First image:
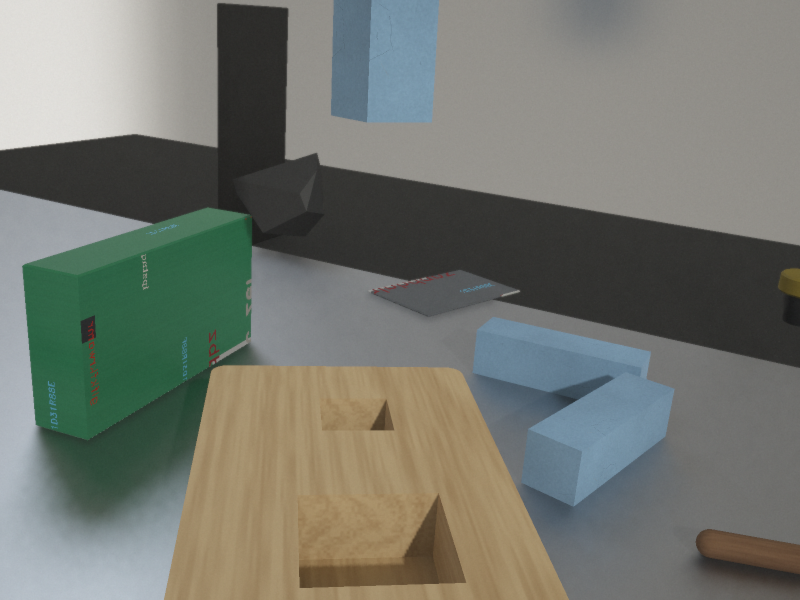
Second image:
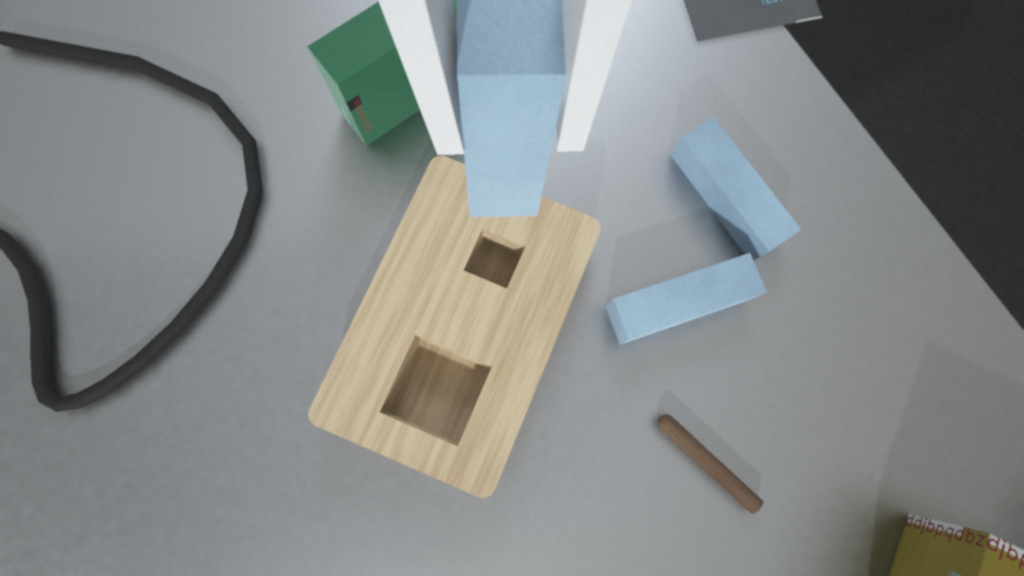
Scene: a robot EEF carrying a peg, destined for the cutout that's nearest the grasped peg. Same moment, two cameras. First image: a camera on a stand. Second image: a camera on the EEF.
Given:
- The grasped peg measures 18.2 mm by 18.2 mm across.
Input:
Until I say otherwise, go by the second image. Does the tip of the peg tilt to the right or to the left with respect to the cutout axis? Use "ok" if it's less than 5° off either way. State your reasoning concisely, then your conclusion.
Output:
Tip at (502, 185)
50 mm back along its center line: (508, 75)
If it were straight, that would be at (506, 85)
The difference has a component of 1.3 px to the right
At about 5.24 px/mm, that's 1.3 / 5.24 = 0.2 mm
Its rear end leans asin(0.2 / 50) = 0° that way
Answer: ok
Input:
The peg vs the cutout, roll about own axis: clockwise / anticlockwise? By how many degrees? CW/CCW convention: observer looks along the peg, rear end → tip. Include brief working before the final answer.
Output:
Across its tip, its midline runs from (469, 185) to (535, 184)
Matched to the cutout, that would run from (472, 172) to (533, 197)
So it's rolled about 25° anticlockwise
Answer: 25° anticlockwise
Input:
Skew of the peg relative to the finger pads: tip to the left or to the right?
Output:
Left
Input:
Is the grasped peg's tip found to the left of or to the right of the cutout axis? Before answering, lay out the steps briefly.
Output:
Tip at (502, 185), cutout at (494, 258)
Gap along the axis ≈ 80.5 mm
Pushed straight in, it lands at (499, 259)
Its miss has a component of 5.2 px to the right
Scale that way ≈ 2.45 px/mm
Offset = 5.2 / 2.45 = 2.1 mm
Answer: Right
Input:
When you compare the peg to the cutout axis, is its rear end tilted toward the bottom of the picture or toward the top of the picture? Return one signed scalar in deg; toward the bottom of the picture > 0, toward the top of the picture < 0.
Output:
-3
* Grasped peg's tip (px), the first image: (380, 119)
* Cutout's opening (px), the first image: (355, 413)
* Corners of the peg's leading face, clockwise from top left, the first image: (330, 115), (393, 115), (431, 122), (367, 122)
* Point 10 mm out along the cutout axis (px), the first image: (357, 380)
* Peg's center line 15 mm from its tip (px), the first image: (383, 55)
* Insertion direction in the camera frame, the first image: [-0.07, 0.94, 0.33]
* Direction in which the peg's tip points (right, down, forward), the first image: [-0.05, 0.96, 0.29]
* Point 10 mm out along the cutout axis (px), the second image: (494, 251)
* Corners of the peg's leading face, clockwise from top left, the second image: (469, 155), (534, 154), (537, 215), (469, 216)
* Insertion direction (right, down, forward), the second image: [-0.04, 0.20, 0.98]
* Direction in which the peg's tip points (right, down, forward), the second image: [-0.05, 0.25, 0.97]
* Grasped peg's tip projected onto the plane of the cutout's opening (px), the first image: (363, 413)
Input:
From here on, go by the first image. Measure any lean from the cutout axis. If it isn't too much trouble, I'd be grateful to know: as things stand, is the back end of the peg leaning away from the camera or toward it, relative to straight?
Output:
Away
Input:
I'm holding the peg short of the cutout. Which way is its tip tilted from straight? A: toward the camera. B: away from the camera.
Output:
A
